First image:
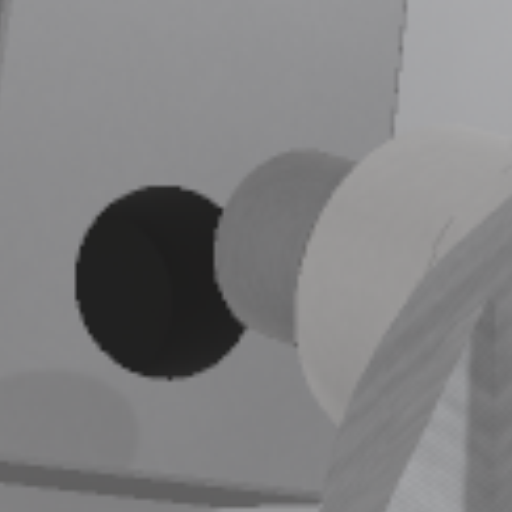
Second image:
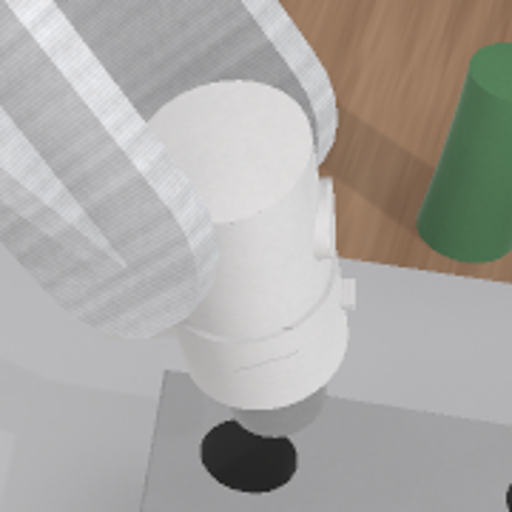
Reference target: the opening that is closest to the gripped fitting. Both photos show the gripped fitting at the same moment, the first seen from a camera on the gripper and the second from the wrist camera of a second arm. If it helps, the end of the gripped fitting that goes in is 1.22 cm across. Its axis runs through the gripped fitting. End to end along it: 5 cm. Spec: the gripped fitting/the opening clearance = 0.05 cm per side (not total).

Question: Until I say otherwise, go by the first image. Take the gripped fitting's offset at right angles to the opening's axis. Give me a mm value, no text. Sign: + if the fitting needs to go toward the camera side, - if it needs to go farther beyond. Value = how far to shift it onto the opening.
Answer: 2.4
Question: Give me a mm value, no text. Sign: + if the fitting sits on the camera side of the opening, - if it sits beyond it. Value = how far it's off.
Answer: -2.4
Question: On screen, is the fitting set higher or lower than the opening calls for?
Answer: higher
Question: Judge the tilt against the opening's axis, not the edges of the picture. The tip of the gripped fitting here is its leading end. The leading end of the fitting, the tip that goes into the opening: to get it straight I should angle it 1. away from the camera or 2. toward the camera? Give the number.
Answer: 1
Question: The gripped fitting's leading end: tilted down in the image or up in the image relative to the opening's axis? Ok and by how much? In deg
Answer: 18.7 deg up
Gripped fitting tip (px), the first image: (289,241)
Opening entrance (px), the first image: (167,282)
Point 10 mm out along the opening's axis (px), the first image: (230,268)
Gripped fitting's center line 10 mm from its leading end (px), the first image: (386,273)
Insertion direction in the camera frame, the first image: [-0.58, 0.13, 0.80]
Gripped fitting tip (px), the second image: (277,398)
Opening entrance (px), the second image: (248,455)
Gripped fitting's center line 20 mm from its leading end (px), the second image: (258,311)
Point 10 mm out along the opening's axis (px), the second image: (260,406)
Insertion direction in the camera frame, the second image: [-0.01, 0.62, 0.79]
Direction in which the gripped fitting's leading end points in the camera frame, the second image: [0.29, 0.45, 0.85]
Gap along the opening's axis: 14.1 mm
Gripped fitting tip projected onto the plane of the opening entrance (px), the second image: (259,468)
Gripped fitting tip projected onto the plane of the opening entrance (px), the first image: (196,262)
